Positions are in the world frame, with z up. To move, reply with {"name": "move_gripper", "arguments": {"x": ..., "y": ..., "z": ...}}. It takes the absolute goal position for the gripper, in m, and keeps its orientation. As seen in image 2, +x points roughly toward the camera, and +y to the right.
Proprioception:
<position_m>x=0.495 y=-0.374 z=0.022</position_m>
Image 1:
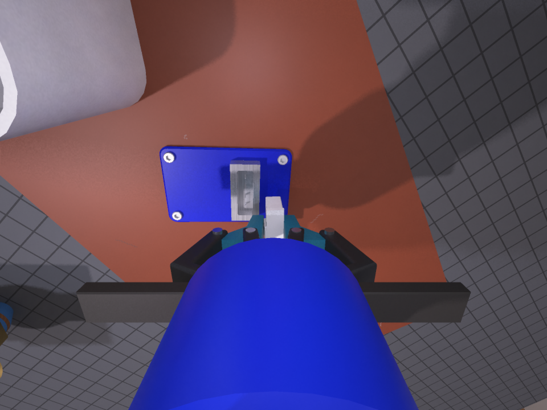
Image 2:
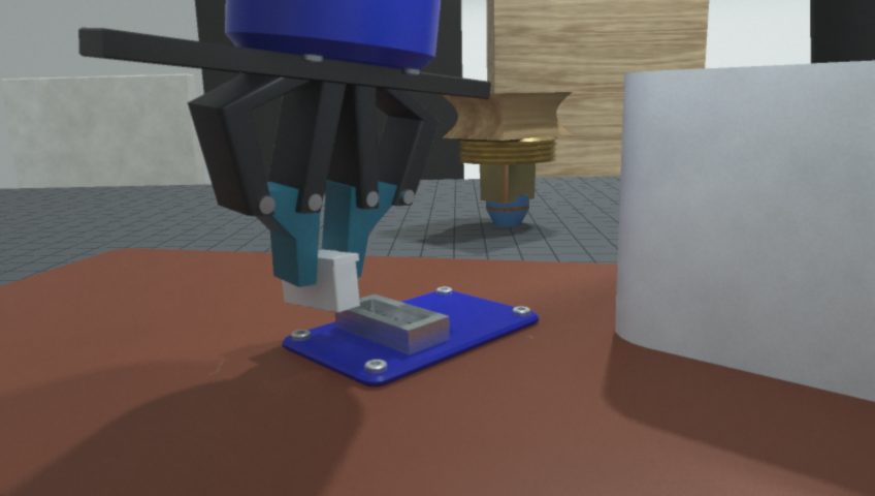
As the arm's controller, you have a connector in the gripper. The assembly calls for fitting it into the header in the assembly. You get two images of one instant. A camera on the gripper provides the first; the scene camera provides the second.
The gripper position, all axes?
x=0.495 y=-0.374 z=0.022
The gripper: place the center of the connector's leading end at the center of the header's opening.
{"name": "move_gripper", "arguments": {"x": 0.492, "y": -0.354, "z": 0.019}}
